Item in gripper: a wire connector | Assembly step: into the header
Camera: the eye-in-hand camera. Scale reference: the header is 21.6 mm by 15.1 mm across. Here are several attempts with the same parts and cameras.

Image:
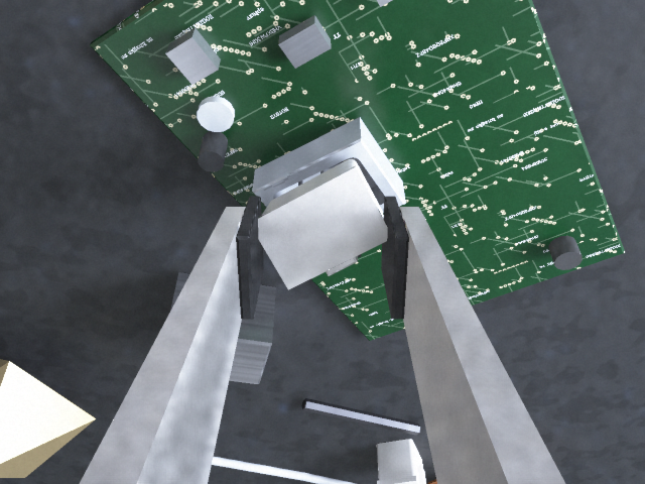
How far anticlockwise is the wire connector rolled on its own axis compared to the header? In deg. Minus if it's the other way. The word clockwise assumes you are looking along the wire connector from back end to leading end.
-2

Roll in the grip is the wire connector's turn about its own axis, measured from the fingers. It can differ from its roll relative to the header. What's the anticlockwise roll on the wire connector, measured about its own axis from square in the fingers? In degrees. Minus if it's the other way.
+29

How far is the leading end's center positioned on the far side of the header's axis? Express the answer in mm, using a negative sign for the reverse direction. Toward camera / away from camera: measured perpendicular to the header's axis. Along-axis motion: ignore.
-2
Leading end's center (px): (325, 209)
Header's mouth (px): (329, 198)
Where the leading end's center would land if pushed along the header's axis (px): (325, 192)

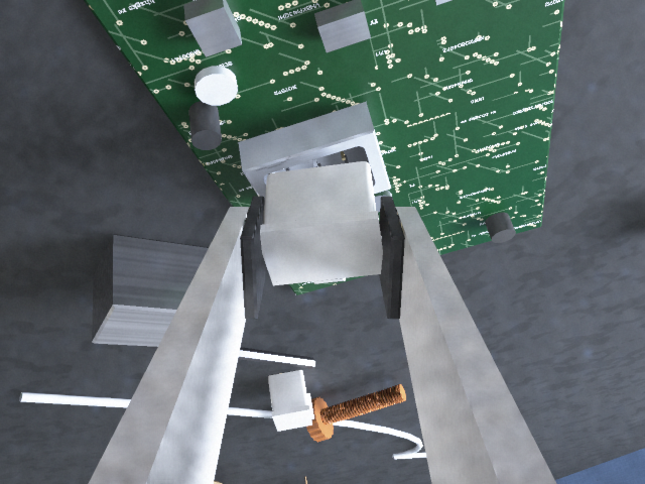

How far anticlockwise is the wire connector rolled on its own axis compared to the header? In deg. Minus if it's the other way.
-7

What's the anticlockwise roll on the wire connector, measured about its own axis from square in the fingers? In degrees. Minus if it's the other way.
+9

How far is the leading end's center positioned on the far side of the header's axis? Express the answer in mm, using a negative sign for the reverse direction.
0
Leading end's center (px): (322, 193)
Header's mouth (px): (321, 181)
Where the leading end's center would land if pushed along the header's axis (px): (320, 181)

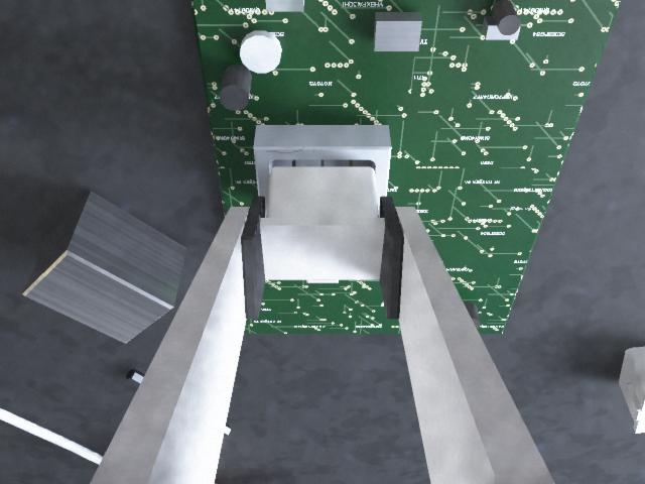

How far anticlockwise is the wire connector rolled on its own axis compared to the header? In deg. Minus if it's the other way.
0

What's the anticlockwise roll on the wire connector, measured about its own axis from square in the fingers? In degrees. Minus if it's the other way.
0

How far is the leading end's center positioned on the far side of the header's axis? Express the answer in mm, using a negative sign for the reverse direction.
0
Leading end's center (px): (322, 193)
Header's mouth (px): (322, 188)
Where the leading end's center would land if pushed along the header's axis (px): (322, 188)

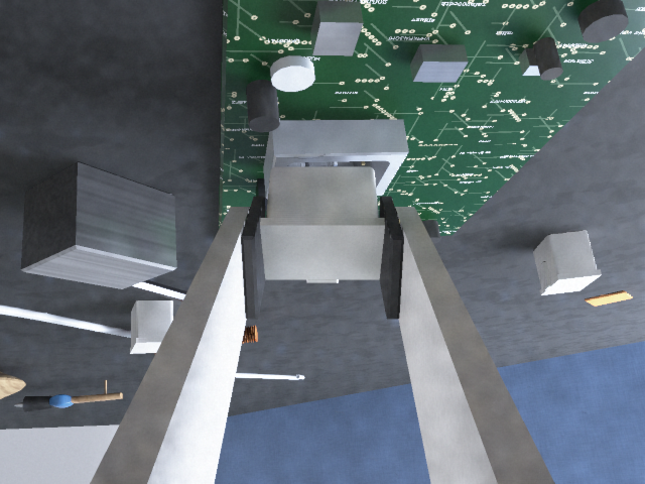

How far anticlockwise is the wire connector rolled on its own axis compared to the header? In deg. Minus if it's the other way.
+8

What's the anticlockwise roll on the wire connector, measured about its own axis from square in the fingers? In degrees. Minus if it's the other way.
0

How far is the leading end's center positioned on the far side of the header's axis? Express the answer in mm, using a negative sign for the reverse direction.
-2
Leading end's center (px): (322, 193)
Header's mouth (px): (333, 178)
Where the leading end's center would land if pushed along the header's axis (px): (320, 175)

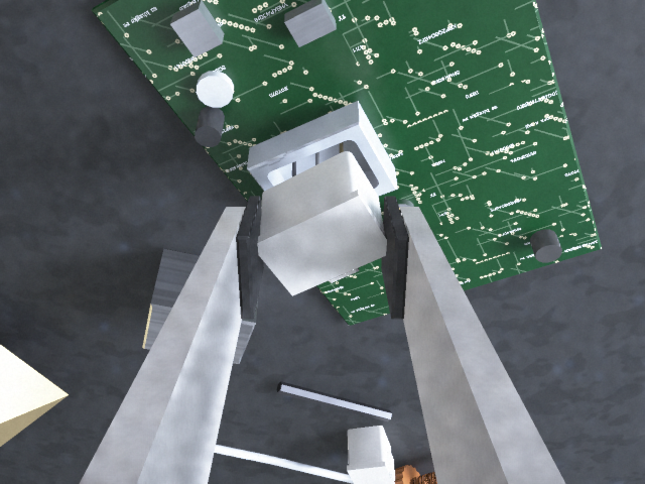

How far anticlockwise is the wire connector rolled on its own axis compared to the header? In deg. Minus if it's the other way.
+2

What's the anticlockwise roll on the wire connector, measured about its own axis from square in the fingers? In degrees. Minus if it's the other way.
+29

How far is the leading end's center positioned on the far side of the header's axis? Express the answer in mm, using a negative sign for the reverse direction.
-3
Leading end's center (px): (320, 196)
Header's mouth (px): (323, 180)
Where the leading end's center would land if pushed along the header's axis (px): (320, 168)

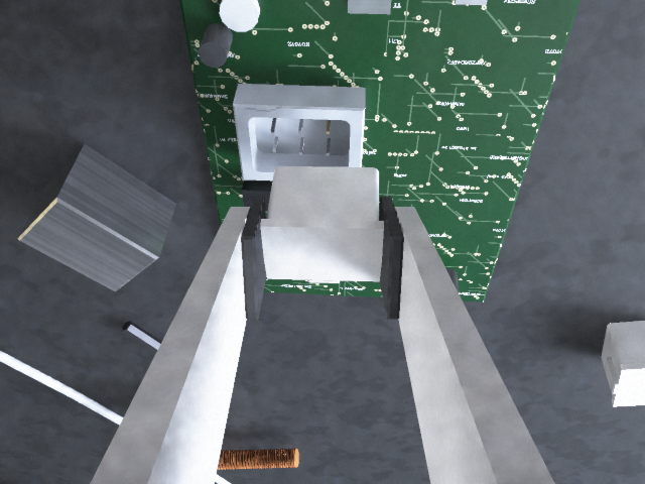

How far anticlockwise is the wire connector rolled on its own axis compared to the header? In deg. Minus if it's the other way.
+2

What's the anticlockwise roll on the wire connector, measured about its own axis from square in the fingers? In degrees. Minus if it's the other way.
+2

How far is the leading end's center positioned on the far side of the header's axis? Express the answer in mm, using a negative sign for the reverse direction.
+2
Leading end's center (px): (327, 192)
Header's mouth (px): (299, 147)
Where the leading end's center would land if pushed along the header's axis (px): (329, 156)

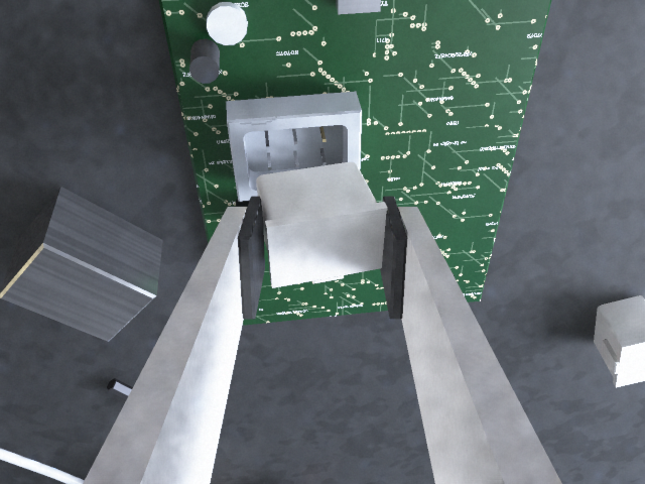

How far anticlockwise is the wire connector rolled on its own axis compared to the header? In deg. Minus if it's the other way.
-1

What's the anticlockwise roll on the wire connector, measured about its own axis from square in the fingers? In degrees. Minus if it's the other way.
+1

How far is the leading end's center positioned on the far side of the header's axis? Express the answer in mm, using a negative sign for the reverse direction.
+5
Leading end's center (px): (307, 196)
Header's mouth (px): (297, 158)
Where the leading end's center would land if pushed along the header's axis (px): (304, 175)

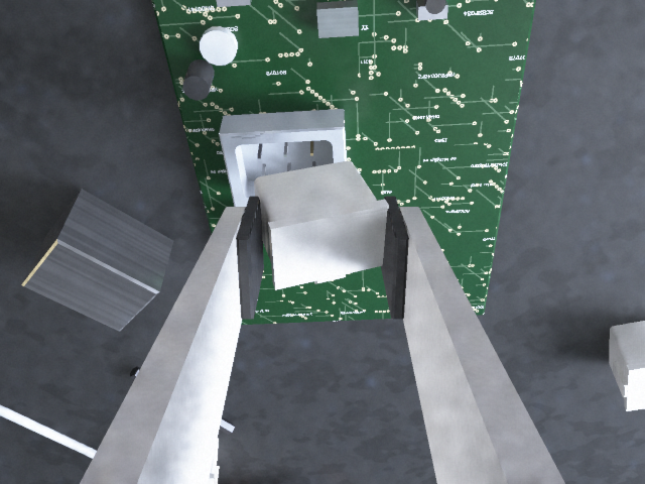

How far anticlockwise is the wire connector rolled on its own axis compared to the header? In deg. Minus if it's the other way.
-4

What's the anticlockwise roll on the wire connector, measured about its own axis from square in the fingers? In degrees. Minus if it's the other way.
0

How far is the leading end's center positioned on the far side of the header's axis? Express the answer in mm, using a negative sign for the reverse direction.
-3
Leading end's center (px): (304, 197)
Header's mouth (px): (286, 170)
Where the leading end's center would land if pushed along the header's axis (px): (306, 161)
